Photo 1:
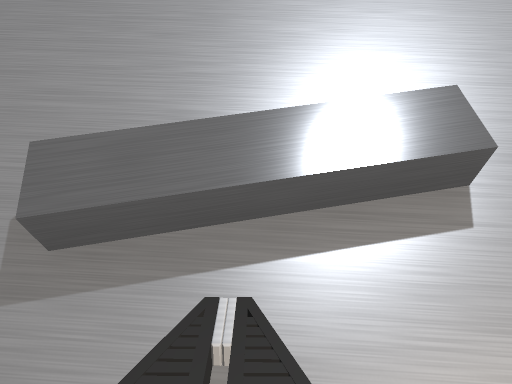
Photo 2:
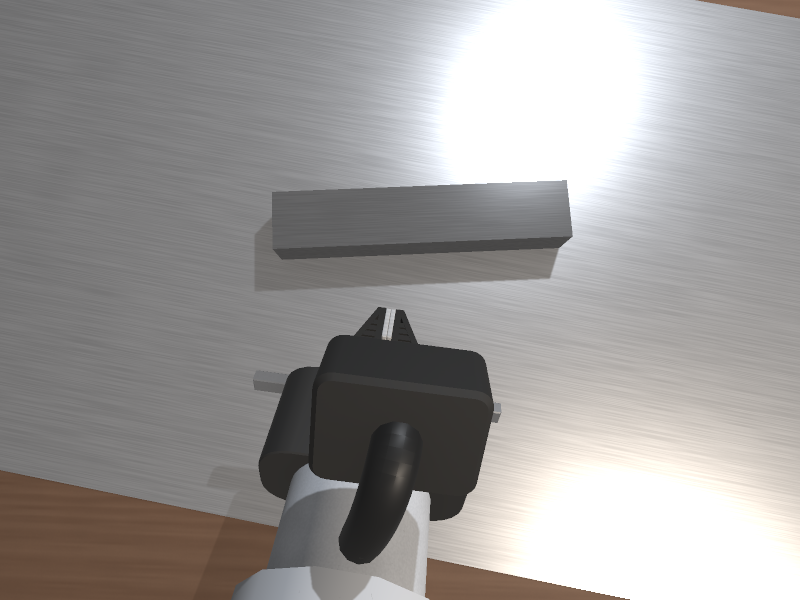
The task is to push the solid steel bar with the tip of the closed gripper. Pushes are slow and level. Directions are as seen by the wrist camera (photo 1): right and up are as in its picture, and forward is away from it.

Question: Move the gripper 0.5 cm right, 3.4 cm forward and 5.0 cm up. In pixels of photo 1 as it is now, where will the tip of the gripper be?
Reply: (248, 150)

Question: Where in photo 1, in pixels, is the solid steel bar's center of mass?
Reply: (260, 164)

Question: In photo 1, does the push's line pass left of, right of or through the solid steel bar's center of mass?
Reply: Left of it

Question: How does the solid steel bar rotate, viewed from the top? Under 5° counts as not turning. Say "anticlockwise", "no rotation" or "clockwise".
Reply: clockwise

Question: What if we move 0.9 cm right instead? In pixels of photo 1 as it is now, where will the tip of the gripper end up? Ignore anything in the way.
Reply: (260, 306)

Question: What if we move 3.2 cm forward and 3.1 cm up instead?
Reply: (234, 201)

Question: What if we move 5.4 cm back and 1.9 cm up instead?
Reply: (206, 281)

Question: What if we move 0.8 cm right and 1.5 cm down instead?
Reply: (255, 358)
